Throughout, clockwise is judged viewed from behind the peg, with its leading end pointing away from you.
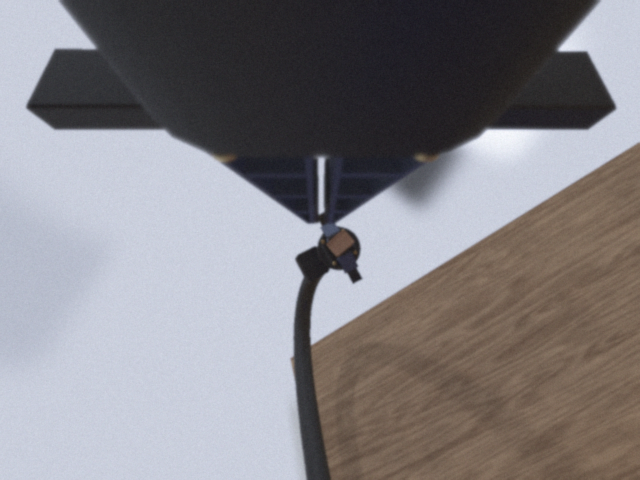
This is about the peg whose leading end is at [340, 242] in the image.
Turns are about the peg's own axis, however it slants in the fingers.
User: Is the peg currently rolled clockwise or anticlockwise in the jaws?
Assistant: clockwise
